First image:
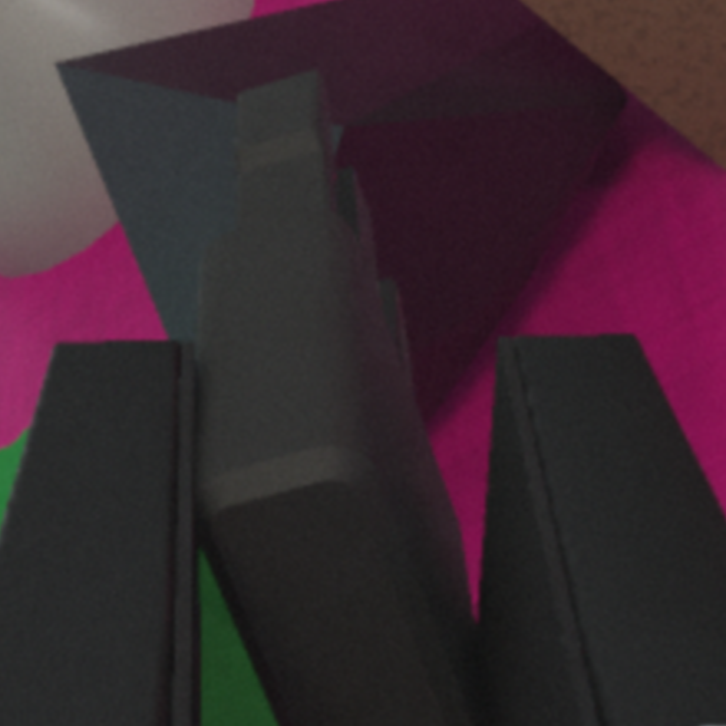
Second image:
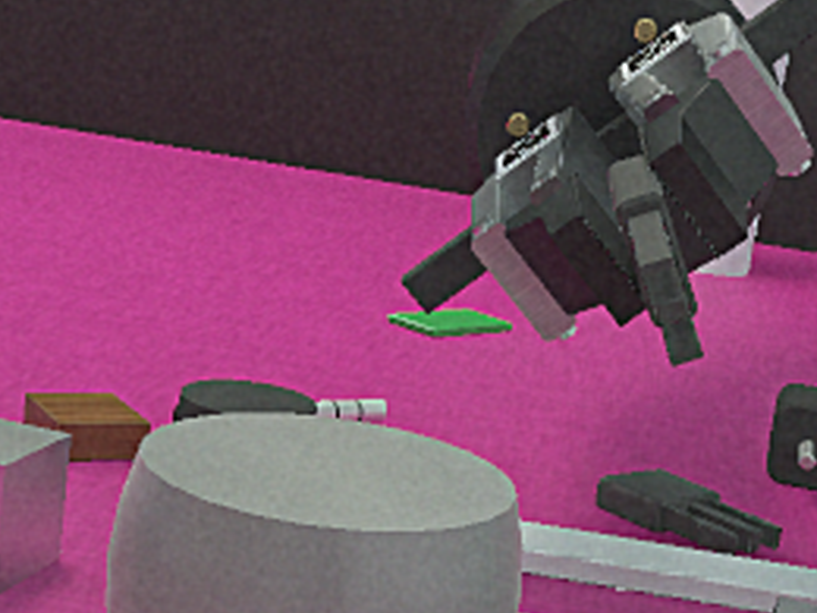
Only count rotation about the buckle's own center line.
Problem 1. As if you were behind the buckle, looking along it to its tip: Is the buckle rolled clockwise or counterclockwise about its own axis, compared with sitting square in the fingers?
Counterclockwise
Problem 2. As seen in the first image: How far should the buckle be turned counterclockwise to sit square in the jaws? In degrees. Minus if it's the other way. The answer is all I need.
-18.3
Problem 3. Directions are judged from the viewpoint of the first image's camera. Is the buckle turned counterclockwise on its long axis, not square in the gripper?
Yes
